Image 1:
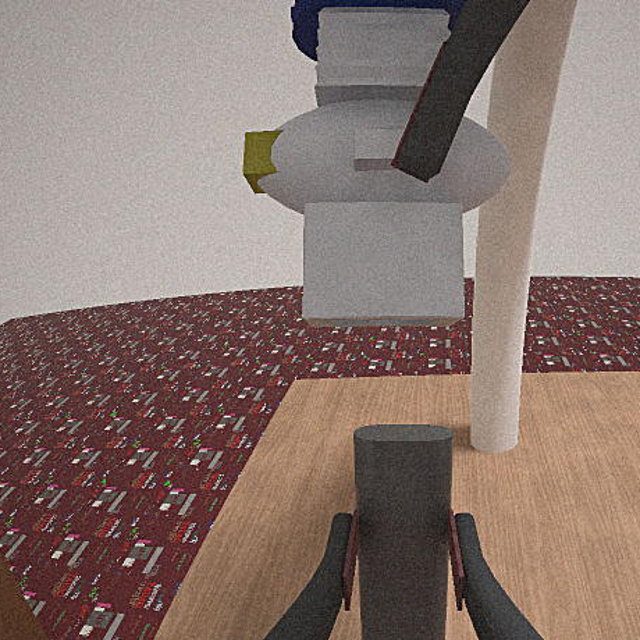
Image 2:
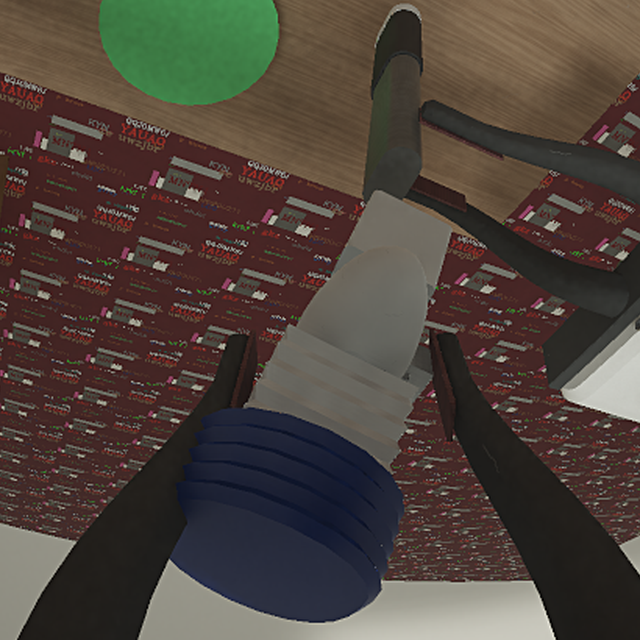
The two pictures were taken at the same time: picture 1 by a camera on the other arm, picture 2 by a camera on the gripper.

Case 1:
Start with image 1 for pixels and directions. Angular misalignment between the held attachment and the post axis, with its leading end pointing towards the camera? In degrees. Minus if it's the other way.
13

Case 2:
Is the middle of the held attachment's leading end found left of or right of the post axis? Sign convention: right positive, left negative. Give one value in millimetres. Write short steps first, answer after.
Leading end at (382, 322), post at (403, 432)
Gap along the axis ≈ 23.8 mm
Pushed straight on, it lands at (383, 435)
Its miss has a component of 19.6 px left
Scale that way ≈ 4.73 px/mm
Offset = 19.6 / 4.73 = 4.1 mm
Final answer: -4.1

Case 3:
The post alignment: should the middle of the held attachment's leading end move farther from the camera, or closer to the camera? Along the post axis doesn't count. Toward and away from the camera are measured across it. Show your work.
Image 1: leading end at (382, 322), post at (403, 432)
Image 2: leading end at (388, 254), post at (391, 180)
Let g be the gap along the axis, d the offset away from image 1's camera, and s the offset to the right in image 1
s ≈ -4.2 mm
In image 1 it looks 21.8 mm out along the axis: 0.95 g + 0.32 d + 0.01 s = 21.8
In image 2 it looks 0.2 mm across the axis (right is positive): -0.92 d + 0.39 s = 0.2
Solving: g = 23.7 mm, d = -2.0 mm
Final answer: Farther

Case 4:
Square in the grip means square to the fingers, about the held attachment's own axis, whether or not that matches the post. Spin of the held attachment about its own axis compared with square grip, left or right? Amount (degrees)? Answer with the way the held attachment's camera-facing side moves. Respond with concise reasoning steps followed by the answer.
Across its leading end, its midline runs from (307, 323) to (457, 322)
Square in the fingers, that would run from (309, 320) to (448, 324)
So it's rolled about 21° left
Final answer: 21° left

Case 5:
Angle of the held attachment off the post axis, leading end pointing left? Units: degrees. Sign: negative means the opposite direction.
0

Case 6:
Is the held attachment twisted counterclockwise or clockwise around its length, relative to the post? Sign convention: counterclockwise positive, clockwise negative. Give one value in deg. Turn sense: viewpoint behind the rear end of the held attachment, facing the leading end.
4
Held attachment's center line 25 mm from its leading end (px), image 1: (382, 202)
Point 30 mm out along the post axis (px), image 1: (403, 290)
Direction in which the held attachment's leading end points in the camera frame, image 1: [0.01, 1.00, 0.08]
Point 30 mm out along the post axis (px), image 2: (387, 257)
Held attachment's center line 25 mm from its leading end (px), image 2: (359, 324)
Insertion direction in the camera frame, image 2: [0.07, -0.62, 0.79]
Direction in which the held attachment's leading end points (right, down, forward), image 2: [0.27, -0.52, 0.81]
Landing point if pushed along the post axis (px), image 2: (391, 194)
